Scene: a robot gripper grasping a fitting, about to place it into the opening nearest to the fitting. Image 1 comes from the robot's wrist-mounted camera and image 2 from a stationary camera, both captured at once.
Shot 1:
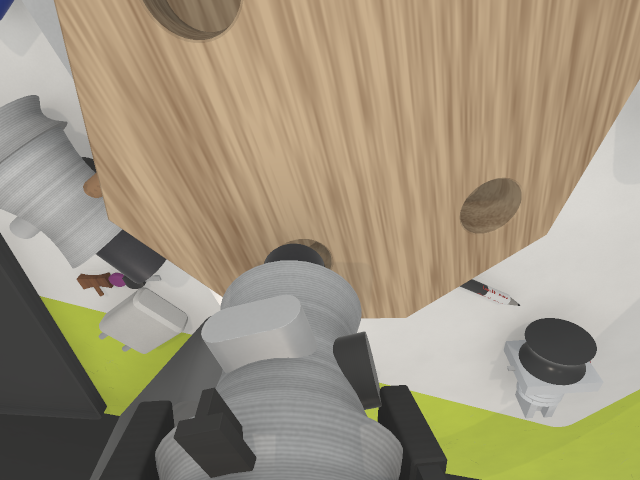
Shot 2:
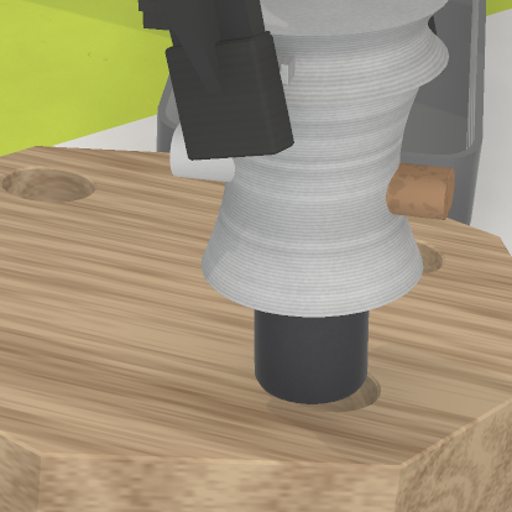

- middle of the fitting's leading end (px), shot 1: (294, 268)
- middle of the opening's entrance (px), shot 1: (301, 265)
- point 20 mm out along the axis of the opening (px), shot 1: (307, 301)
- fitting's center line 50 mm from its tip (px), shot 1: (287, 379)
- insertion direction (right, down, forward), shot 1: [-0.14, -0.57, 0.81]
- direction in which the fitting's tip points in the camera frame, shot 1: [-0.03, -0.53, 0.85]
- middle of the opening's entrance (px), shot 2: (320, 382)
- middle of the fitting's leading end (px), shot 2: (310, 375)
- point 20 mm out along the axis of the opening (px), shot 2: (331, 298)
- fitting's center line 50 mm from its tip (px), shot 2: (312, 160)
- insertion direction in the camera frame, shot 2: [-0.08, 0.91, 0.40]
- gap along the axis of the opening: 2 mm
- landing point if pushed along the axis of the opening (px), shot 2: (309, 386)
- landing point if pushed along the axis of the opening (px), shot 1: (293, 264)
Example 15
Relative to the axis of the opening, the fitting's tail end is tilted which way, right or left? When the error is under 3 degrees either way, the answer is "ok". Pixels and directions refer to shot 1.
left
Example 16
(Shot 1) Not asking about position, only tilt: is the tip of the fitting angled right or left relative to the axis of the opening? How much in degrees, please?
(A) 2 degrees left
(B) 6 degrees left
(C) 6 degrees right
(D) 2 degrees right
C
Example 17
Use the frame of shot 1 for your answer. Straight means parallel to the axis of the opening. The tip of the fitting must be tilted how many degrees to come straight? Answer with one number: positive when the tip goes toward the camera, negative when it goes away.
+4°
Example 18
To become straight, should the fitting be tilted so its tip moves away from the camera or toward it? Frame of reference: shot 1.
It should be tilted so its tip moves toward the camera.
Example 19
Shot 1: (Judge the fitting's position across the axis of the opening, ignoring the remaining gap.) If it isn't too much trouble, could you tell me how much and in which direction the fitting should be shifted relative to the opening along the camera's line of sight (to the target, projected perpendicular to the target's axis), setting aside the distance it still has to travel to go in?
1 mm away from the camera
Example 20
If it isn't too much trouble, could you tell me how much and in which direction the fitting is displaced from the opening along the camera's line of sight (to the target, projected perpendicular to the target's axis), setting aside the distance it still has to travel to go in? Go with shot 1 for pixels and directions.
1 mm toward the camera
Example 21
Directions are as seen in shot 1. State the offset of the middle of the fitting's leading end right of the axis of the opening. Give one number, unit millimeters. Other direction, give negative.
-3
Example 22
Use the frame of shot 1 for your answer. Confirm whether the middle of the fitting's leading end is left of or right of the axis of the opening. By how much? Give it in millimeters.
left, 3 mm
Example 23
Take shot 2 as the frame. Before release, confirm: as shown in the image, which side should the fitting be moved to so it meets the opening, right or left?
Right
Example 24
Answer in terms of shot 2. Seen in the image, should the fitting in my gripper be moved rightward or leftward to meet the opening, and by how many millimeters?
Rightward, 2 mm
